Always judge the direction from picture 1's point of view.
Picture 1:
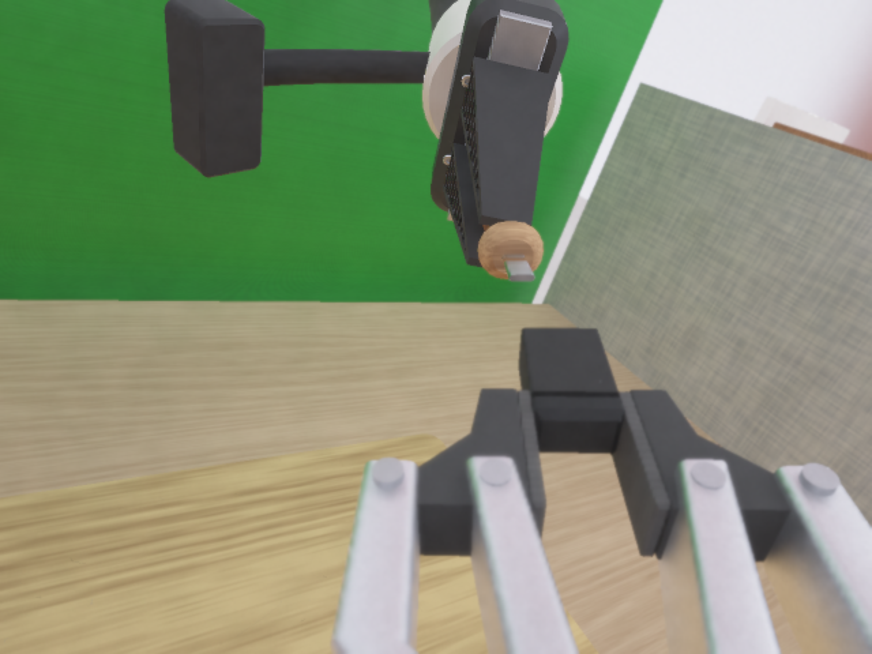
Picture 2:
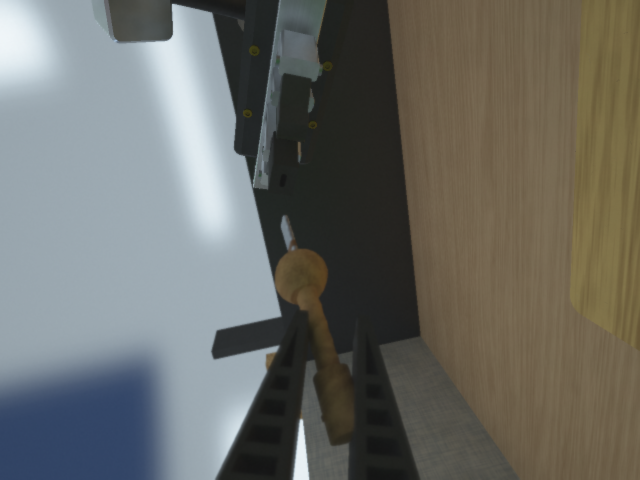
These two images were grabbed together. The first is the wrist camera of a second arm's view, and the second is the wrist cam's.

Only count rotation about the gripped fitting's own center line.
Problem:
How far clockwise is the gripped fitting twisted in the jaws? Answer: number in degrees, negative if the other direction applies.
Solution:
-12.6
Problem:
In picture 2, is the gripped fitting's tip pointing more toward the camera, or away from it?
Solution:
Away
